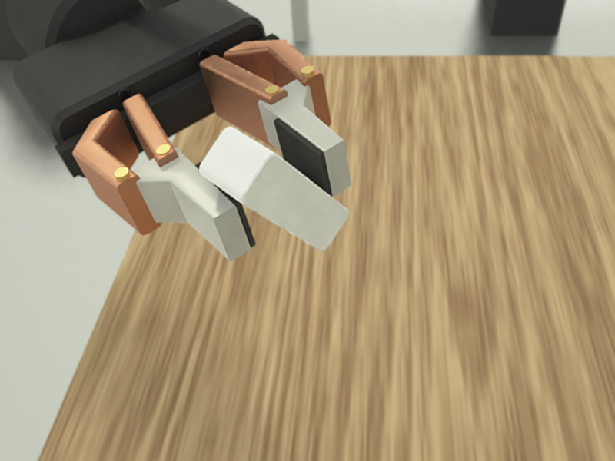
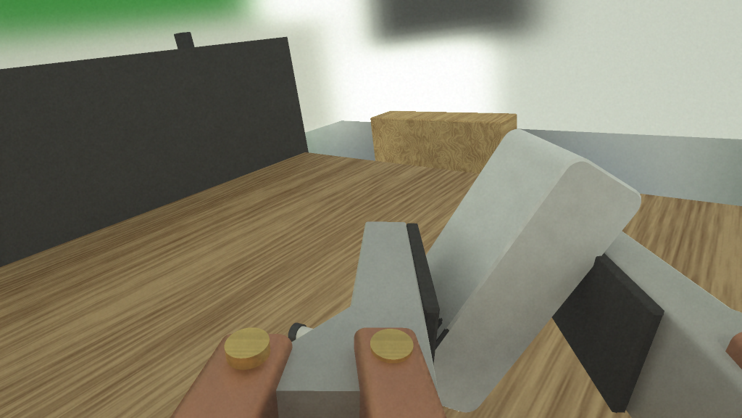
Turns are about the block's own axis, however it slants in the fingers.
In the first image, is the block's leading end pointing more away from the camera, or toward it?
Toward

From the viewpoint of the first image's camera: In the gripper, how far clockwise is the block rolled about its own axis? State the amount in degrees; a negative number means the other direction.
-28

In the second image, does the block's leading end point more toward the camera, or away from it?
Away
